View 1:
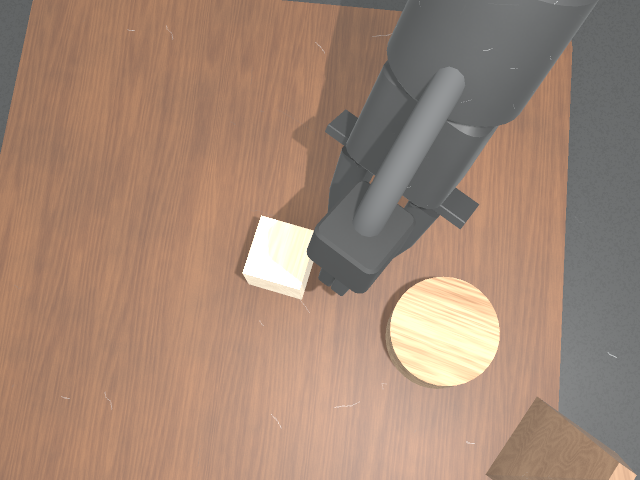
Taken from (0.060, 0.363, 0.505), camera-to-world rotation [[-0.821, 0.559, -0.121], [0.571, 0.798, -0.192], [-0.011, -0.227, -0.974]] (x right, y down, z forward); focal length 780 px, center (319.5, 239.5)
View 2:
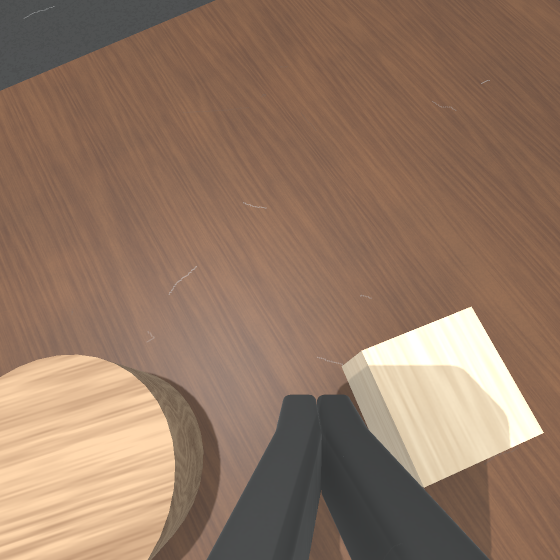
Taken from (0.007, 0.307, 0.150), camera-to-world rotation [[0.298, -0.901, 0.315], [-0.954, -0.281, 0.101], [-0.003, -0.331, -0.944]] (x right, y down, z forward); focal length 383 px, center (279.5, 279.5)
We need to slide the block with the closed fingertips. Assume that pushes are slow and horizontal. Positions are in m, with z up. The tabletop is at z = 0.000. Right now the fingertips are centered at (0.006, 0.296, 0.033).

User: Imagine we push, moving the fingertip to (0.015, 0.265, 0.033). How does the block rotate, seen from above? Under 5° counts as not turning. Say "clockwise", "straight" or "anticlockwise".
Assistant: anticlockwise
